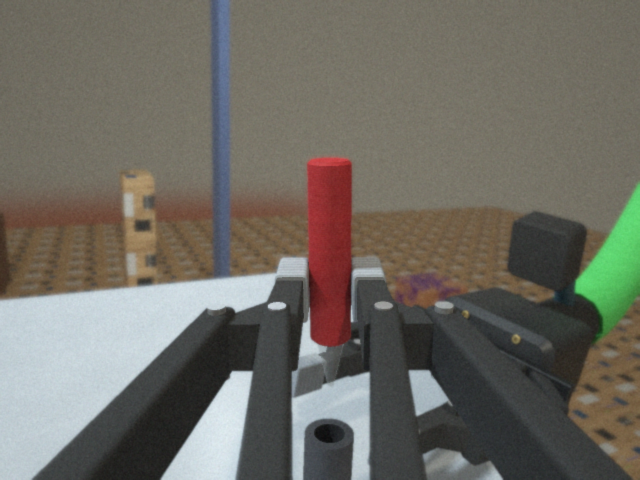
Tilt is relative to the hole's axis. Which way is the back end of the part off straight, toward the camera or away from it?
Toward the camera, by 3°.
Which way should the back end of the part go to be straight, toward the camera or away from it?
Away from the camera, by 3°.
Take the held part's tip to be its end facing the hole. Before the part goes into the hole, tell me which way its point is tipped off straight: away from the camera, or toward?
Away
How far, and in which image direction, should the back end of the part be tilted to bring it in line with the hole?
3° to the right
